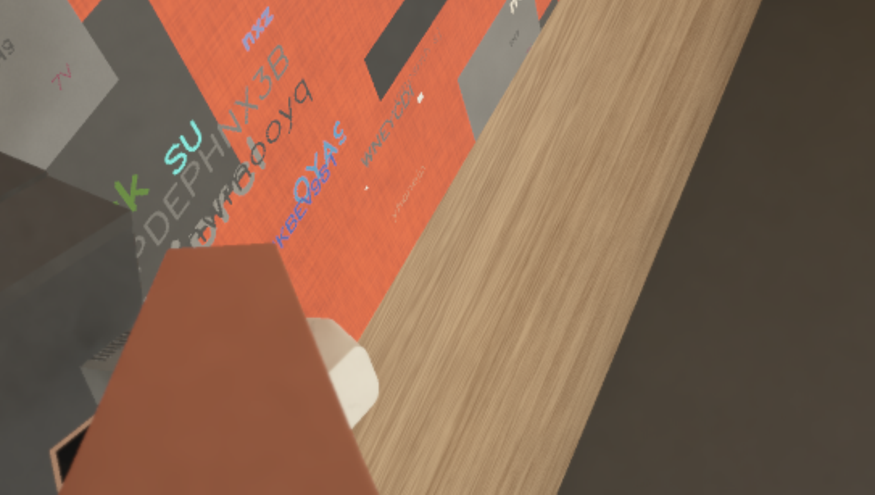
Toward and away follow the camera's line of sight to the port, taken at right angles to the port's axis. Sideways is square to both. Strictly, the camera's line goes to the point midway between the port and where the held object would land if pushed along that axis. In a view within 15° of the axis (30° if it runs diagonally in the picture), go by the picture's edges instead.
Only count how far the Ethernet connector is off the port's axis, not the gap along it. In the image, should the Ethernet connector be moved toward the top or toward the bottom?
Bottom
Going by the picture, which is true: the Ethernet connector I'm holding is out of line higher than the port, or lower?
higher
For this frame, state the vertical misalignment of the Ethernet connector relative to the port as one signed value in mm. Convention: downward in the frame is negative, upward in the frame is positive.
+13 mm
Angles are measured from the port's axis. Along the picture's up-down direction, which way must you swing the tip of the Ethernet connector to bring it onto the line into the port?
Upward
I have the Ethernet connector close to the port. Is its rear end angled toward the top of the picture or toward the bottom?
Top
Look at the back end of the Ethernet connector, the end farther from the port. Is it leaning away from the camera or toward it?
Toward it
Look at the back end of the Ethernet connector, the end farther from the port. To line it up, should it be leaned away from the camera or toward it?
Away
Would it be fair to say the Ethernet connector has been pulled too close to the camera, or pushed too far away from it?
pulled
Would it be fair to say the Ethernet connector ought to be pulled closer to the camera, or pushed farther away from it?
pushed
